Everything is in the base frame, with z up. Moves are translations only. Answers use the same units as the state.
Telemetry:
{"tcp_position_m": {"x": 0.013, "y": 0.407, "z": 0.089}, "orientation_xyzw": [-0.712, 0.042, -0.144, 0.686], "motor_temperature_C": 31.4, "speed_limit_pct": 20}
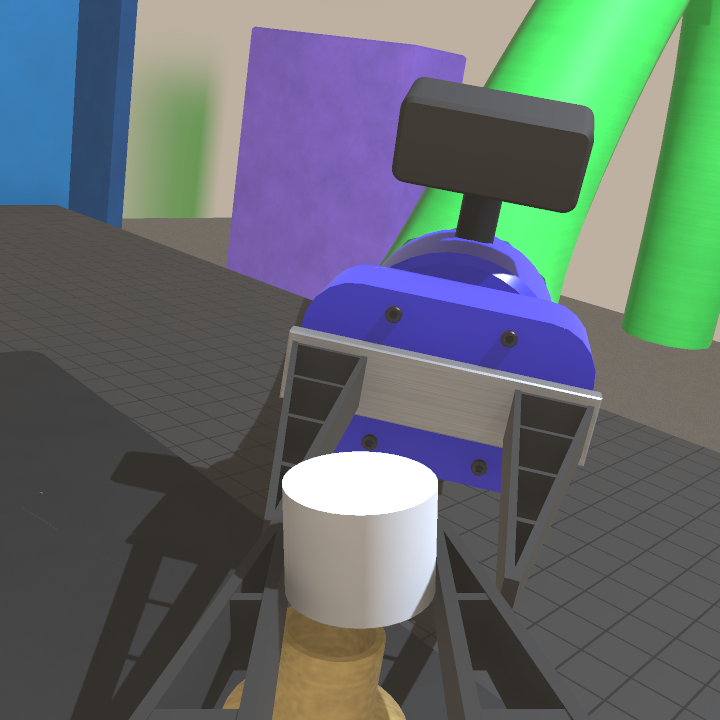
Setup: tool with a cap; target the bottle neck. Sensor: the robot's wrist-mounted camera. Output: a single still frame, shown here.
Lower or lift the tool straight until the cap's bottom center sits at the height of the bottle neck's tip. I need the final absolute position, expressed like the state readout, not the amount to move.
{"x": 0.013, "y": 0.407, "z": 0.083}
